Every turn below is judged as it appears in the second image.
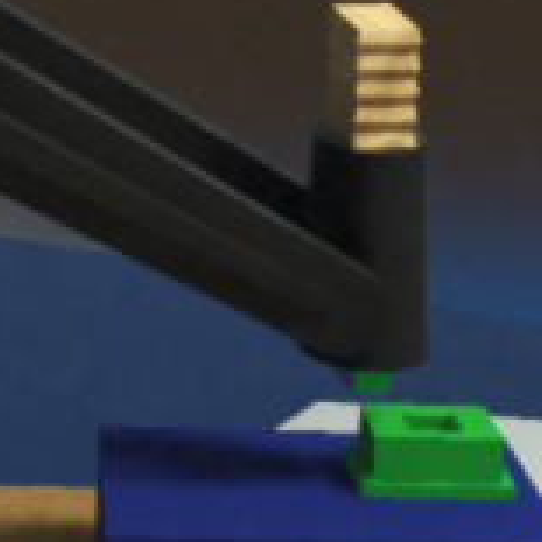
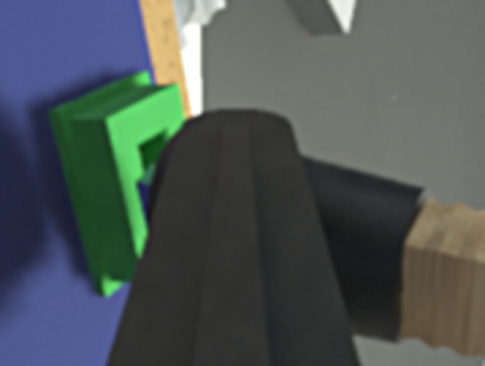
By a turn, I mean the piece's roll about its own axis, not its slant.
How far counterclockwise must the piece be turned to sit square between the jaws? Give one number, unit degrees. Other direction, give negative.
-12
